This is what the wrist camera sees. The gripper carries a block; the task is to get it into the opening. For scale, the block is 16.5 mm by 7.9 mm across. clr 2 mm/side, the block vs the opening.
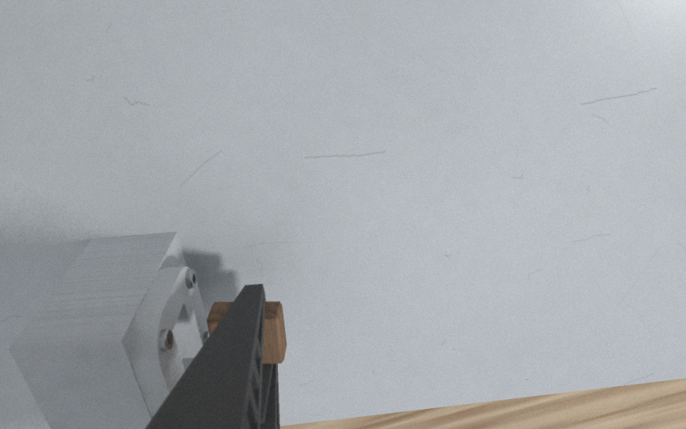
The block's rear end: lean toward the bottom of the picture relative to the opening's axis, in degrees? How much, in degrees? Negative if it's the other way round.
4

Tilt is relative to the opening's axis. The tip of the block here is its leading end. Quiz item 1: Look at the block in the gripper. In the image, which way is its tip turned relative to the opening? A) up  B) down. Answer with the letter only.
A

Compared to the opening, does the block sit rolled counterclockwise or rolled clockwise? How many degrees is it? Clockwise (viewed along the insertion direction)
1° clockwise

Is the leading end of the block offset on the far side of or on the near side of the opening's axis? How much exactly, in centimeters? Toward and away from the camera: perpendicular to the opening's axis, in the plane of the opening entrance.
0.84 cm to the far side

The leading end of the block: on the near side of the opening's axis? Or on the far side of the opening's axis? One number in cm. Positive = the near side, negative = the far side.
-0.84

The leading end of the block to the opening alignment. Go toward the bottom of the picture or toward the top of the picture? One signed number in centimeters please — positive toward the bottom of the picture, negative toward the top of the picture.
0.28

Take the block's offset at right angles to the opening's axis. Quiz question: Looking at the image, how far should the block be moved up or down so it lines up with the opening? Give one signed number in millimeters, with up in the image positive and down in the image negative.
-2.8 mm

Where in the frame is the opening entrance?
[187, 345]

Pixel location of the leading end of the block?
[213, 333]

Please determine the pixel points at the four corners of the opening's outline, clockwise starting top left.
[184, 302], [200, 357], [190, 388], [172, 331]

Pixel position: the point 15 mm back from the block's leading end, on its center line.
[264, 332]

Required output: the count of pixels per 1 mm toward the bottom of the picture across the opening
3.7

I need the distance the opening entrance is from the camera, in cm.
15.9 cm

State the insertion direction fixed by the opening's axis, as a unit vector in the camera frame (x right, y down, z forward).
[-1.00, 0.08, 0.04]

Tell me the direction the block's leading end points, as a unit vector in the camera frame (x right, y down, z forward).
[-1.00, 0.02, 0.05]

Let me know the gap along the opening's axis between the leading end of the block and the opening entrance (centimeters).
0.48

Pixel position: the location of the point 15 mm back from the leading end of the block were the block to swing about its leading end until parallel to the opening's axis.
[264, 329]

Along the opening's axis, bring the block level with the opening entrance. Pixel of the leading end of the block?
[196, 334]
